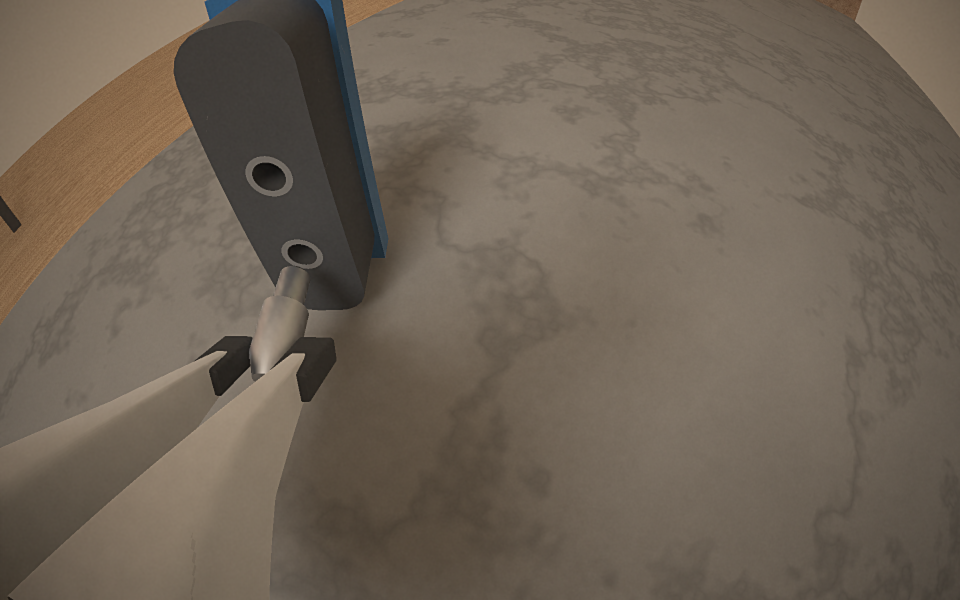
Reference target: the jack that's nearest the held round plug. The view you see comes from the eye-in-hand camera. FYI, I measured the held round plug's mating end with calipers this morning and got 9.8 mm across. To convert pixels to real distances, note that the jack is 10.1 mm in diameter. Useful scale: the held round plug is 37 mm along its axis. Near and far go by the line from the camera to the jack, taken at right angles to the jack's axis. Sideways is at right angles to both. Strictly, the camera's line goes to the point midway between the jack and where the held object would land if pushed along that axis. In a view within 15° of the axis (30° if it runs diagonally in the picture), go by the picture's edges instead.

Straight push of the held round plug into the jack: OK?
Yes. It's lined up and straight, so slide it straight in.
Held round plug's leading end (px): [296, 272]
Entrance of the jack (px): [302, 254]
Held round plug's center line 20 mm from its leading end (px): [281, 327]
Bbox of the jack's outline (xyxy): [287, 243, 316, 264]
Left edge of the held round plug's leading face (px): [286, 269]
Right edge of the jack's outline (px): [316, 259]
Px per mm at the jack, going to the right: 3.0
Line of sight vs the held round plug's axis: 54°
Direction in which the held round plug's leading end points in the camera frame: [-0.02, -0.81, 0.59]
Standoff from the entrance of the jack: 7 mm
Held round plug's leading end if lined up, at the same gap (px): [296, 272]
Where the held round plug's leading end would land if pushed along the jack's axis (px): [302, 254]
